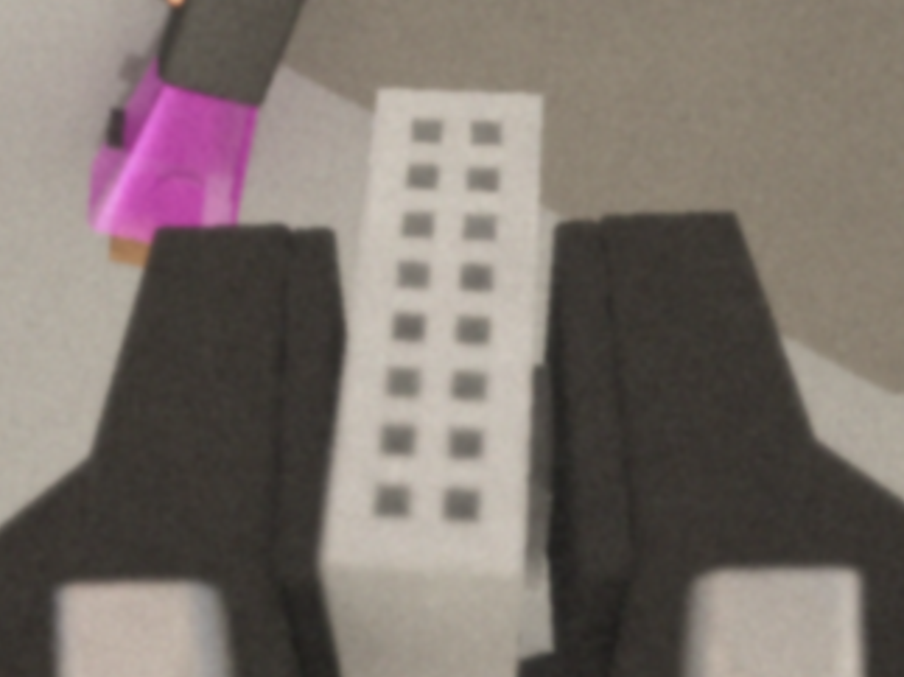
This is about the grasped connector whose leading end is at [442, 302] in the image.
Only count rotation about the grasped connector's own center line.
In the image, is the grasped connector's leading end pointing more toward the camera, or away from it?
Toward
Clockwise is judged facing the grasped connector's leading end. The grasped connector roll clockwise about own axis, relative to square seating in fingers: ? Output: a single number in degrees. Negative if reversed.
5.0
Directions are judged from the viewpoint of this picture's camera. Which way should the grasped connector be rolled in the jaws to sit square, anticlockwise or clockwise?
Anticlockwise
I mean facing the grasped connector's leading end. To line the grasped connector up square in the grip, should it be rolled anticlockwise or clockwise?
Anticlockwise
